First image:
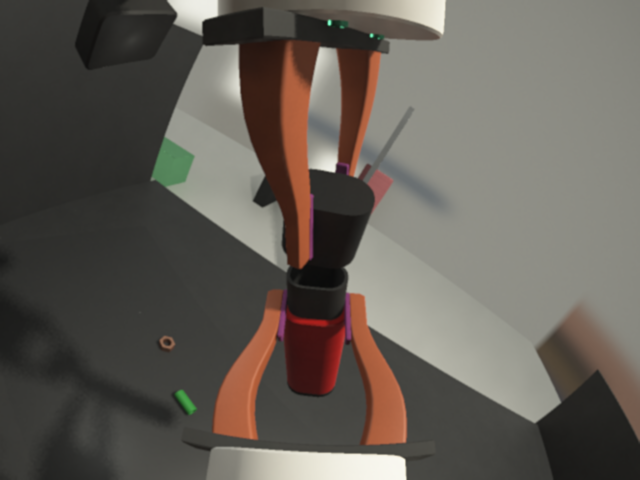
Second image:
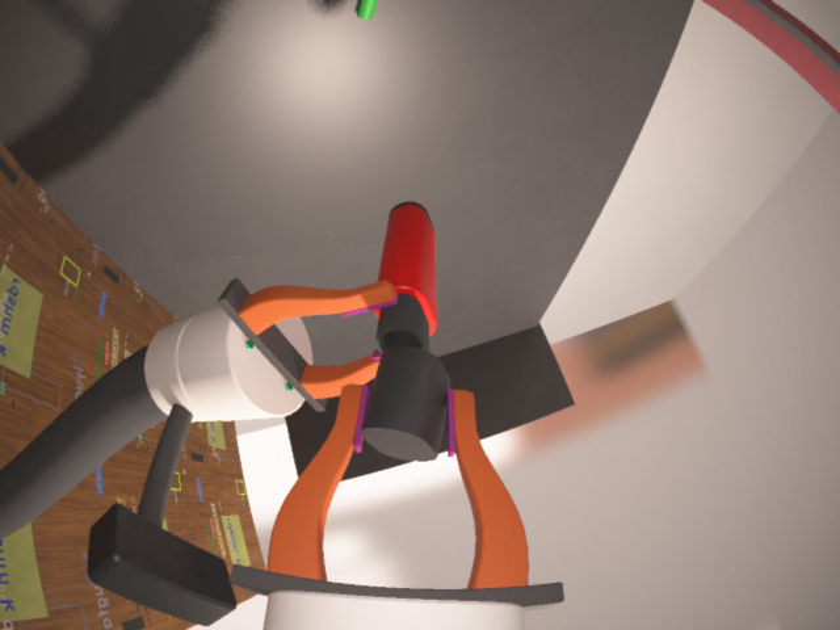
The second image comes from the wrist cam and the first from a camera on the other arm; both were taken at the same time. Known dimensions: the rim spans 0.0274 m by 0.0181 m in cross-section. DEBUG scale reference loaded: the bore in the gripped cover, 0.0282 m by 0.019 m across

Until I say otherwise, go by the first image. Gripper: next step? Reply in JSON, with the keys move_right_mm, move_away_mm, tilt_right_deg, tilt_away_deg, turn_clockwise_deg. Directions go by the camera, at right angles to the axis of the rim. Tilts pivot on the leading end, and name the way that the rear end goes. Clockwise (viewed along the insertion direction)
{"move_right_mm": 0.1, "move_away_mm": -6.2, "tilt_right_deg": -6, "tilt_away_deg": 12, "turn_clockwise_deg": 0}
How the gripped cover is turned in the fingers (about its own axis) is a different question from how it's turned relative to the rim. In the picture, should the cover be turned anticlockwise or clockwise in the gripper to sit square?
clockwise
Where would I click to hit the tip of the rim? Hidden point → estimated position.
(317, 274)
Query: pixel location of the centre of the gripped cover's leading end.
(318, 245)
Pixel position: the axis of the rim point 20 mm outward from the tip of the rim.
(319, 237)
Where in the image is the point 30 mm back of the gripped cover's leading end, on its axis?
(330, 191)
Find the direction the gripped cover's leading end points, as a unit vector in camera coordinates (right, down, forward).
[-0.13, 0.64, 0.76]
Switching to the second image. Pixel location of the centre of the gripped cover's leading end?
(416, 370)
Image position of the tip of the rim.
(402, 351)
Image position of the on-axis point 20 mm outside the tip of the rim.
(400, 391)
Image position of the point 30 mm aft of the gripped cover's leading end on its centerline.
(400, 444)
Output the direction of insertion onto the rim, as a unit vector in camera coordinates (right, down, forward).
[0.03, -0.68, 0.73]
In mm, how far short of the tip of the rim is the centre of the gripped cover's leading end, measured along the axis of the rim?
11.5 mm
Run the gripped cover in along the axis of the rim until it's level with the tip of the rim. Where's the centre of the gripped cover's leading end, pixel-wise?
(417, 347)
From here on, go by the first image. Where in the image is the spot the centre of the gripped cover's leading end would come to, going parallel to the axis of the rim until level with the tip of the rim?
(317, 265)
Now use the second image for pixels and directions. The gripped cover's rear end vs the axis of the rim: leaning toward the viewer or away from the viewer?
away
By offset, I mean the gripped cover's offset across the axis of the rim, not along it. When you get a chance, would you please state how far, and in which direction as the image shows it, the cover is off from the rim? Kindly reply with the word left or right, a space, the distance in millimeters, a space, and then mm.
right 5.6 mm
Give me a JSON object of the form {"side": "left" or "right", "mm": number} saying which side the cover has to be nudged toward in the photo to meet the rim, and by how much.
{"side": "left", "mm": 5.6}
